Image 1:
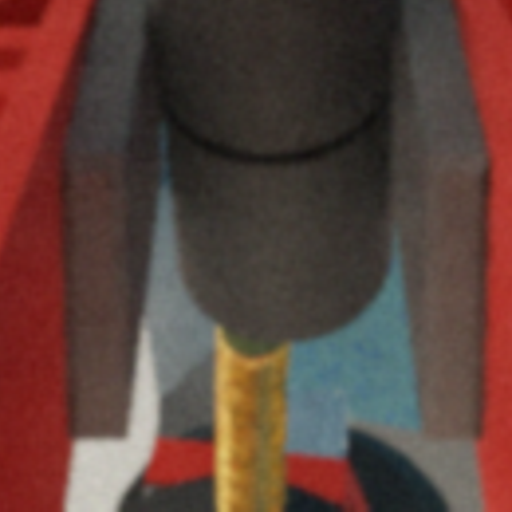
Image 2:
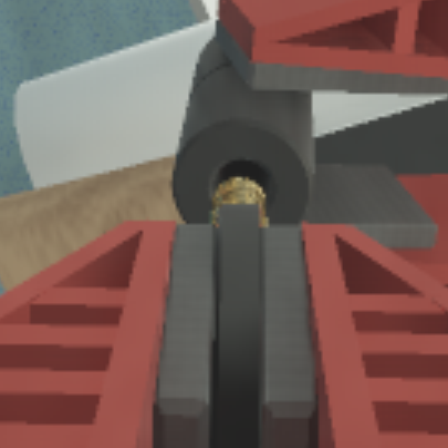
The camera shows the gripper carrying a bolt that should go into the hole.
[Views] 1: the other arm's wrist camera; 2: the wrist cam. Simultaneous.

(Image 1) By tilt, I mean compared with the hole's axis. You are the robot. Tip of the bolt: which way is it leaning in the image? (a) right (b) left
a
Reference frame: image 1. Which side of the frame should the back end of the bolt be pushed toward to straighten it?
Right
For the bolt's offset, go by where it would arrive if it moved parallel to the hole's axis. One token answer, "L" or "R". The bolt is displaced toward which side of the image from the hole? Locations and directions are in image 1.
L
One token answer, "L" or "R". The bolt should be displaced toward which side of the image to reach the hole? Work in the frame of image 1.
R
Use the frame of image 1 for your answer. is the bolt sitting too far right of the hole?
no
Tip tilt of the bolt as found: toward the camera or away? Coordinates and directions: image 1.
As found, the tip is tilted 2° away from the camera.
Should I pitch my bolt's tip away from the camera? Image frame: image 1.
No.
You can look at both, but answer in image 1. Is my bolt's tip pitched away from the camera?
Yes.
